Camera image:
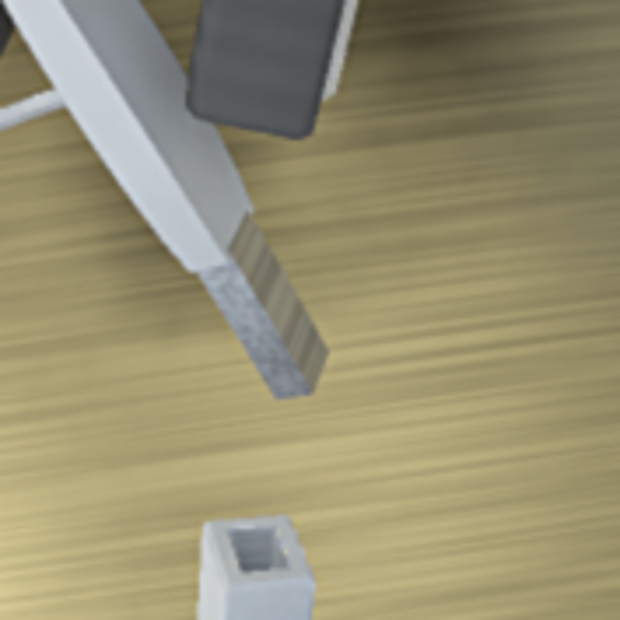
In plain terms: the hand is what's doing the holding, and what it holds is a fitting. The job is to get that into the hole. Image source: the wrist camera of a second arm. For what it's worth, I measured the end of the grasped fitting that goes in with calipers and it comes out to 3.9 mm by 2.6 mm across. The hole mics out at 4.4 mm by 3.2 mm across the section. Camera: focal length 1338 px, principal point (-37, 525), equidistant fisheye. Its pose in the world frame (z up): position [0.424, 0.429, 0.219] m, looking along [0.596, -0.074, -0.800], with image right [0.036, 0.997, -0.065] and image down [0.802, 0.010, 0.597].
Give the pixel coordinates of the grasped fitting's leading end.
(303, 376)
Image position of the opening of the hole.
(258, 548)
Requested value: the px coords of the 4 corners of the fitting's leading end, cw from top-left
(293, 359), (330, 352), (313, 395), (276, 401)
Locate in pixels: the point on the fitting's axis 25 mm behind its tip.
(91, 33)
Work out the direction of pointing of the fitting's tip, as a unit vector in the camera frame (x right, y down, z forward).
[0.56, 0.67, 0.49]
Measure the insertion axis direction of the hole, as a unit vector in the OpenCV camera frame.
[0.07, 0.80, 0.60]
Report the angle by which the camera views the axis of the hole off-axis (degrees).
52°
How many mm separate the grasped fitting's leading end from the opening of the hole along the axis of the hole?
11.0 mm
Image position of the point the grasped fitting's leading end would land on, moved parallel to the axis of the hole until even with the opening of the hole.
(290, 521)
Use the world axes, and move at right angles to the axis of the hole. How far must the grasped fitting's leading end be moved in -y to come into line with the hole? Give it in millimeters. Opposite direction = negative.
+2.4
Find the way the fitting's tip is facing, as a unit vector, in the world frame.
[0.85, 0.52, -0.03]
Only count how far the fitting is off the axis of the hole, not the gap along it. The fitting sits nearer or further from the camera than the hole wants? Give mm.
Further, 3.1 mm.
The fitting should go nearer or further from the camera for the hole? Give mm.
Nearer, 3.1 mm.
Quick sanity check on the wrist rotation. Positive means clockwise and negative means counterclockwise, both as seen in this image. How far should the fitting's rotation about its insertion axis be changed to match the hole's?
-33°
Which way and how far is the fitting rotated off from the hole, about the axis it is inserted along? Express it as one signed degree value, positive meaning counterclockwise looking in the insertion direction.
-33°
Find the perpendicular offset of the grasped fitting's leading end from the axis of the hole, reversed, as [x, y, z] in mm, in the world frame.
[0.1, -2.4, 2.7]
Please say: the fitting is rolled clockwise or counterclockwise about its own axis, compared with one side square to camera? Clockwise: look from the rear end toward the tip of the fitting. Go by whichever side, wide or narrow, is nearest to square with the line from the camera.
clockwise
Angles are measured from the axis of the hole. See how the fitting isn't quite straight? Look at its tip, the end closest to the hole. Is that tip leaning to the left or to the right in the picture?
Right
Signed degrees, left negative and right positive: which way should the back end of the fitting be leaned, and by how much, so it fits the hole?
+29°
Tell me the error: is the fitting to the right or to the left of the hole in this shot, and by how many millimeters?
To the right, 1.9 millimeters
